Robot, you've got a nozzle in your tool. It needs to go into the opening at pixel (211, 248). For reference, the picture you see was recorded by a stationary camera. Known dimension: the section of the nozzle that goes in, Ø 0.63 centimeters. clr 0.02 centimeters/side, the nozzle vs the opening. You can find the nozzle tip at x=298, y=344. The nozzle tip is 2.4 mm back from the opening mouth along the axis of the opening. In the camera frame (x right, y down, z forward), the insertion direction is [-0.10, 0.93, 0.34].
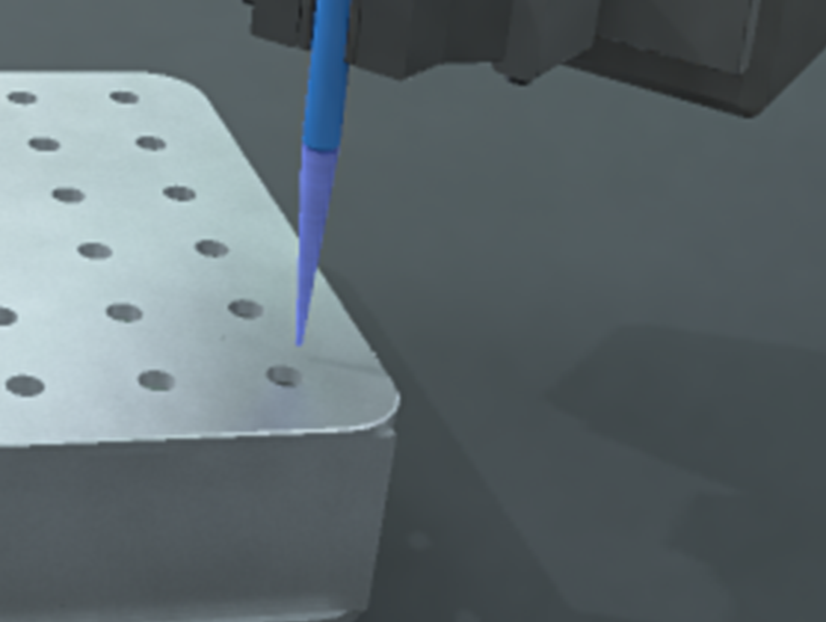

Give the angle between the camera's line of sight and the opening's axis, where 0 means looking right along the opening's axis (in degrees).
62.7°
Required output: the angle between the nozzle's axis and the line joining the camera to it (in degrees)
59.7°
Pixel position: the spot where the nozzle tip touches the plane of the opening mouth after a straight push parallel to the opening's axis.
x=297, y=356
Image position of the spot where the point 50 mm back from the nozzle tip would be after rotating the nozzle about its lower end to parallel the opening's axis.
x=338, y=82
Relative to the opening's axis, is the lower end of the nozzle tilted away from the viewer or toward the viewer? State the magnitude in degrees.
away, 0.9°
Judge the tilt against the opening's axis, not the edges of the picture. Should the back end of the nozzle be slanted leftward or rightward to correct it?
It should be slanted rightward.
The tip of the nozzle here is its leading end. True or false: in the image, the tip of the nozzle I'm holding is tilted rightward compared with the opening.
True
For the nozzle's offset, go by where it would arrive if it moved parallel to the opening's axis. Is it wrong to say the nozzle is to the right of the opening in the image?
No
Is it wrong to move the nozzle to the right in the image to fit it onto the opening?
Yes
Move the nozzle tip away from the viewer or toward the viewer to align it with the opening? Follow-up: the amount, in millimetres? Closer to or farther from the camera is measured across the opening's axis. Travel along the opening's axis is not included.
away, 35 mm
